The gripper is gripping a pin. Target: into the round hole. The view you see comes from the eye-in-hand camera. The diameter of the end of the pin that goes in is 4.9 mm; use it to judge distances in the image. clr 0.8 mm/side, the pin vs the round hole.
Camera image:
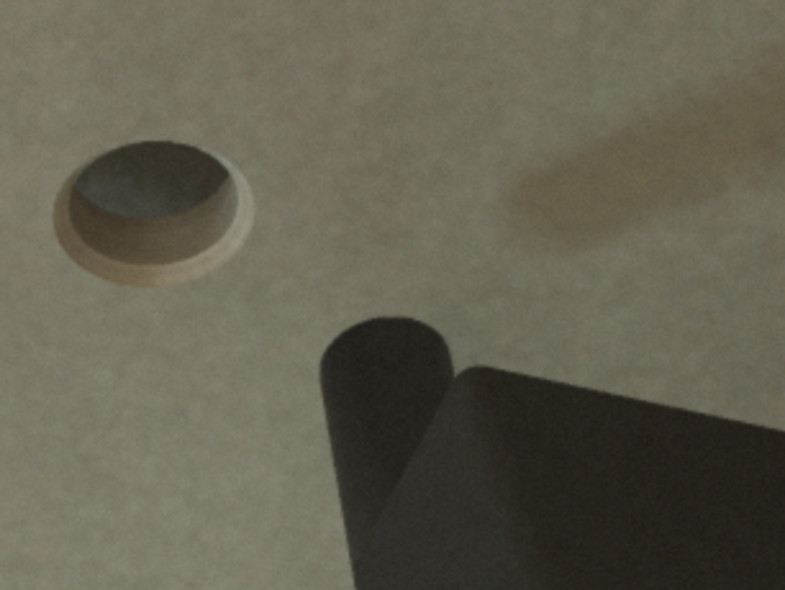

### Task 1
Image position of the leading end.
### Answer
(384, 368)

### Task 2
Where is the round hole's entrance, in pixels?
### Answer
(153, 215)

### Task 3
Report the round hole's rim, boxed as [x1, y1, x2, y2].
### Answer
[68, 151, 239, 275]

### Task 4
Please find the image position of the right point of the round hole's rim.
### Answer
(239, 205)

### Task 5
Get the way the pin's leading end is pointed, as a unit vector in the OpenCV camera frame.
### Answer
[0.04, -0.66, 0.75]

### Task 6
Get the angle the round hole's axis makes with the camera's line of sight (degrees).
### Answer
43

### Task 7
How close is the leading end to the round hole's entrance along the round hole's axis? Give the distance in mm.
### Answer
4.5 mm

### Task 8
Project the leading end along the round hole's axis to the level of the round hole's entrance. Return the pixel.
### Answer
(374, 284)

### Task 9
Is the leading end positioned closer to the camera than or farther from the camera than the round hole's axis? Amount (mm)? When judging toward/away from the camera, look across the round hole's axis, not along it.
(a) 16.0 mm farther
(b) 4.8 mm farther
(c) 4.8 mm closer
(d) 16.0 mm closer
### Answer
b

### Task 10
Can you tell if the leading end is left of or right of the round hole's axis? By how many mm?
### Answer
8.0 mm right

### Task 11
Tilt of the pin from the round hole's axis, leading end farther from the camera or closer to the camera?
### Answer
Farther

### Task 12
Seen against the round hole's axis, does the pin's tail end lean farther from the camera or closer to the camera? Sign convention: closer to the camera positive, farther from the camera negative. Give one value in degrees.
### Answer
7
